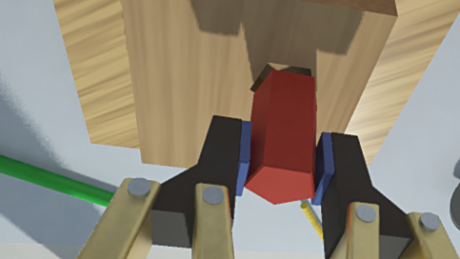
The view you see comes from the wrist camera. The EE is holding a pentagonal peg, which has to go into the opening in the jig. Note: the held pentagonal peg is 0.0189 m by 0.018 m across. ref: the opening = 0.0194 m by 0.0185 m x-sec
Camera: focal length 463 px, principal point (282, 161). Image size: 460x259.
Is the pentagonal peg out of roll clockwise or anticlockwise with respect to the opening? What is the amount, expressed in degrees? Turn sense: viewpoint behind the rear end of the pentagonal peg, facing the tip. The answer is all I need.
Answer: 1 degree clockwise
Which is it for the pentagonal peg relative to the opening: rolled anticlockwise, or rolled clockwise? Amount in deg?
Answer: 1 degree clockwise
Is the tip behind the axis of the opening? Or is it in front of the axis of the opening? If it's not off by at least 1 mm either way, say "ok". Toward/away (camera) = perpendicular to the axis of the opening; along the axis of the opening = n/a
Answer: ok
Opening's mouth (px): (284, 86)
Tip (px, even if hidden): (287, 91)
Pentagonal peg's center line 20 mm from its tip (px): (283, 147)
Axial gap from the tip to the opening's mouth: 0.002 m
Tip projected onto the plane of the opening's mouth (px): (287, 87)
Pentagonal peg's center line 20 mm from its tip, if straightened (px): (286, 147)
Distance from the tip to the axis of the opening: 0.001 m
